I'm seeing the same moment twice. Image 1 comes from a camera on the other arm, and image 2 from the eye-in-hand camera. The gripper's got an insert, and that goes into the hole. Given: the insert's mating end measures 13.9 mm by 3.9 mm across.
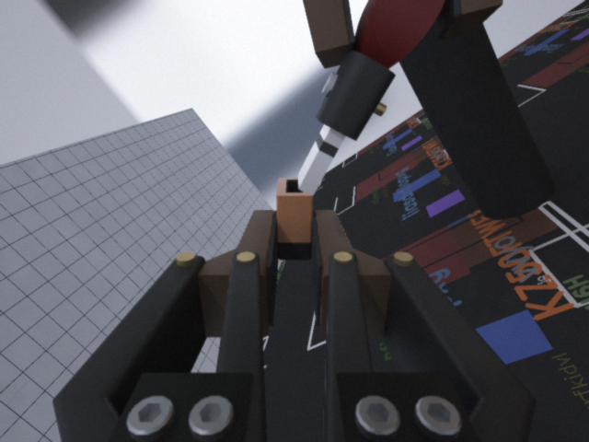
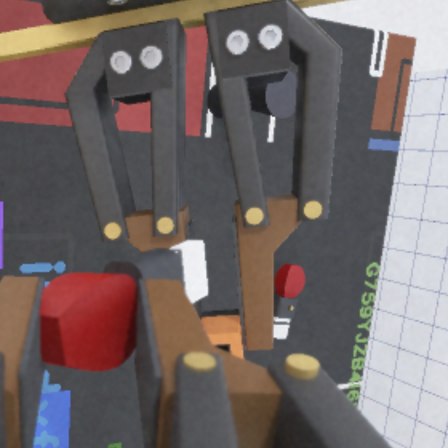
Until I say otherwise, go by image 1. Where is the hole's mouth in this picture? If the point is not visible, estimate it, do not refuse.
(294, 185)

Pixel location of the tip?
(304, 185)

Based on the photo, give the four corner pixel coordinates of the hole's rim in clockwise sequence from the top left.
(288, 180), (300, 180), (301, 192), (287, 192)

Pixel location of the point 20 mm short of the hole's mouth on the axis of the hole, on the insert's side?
(294, 127)

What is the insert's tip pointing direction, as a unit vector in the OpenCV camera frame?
[-0.45, 0.83, 0.33]

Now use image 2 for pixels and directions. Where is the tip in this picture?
(199, 266)

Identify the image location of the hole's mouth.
(221, 370)

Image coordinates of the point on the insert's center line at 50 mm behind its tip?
(68, 330)

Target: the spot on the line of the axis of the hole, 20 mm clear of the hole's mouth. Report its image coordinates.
(220, 401)

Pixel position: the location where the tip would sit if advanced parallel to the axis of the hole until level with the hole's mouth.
(201, 259)

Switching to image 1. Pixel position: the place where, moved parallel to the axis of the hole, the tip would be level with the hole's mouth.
(304, 220)

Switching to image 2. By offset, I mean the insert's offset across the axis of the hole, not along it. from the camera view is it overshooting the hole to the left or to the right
to the left

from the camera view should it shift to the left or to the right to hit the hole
to the right

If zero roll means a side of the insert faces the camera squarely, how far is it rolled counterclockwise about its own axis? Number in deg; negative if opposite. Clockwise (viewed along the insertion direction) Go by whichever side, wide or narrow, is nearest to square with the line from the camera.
-24

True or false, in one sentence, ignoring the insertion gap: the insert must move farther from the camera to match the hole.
True, it must move farther from the camera.

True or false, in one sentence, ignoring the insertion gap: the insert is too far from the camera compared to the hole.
False, it is not too far from the camera.

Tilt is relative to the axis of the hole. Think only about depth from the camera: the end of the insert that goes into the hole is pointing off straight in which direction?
Toward the camera

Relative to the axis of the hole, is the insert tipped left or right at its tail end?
left

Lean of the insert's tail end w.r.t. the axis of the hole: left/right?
left

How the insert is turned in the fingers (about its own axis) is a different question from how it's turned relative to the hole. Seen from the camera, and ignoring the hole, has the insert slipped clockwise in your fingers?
No

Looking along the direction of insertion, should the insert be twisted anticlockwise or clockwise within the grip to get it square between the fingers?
clockwise

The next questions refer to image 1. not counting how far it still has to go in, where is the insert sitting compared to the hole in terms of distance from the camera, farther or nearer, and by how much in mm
nearer, 32.3 mm

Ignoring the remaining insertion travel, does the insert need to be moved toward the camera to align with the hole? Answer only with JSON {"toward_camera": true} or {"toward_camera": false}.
{"toward_camera": false}

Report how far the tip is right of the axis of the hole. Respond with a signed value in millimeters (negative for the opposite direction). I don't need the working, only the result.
3.1

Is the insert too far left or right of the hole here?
right
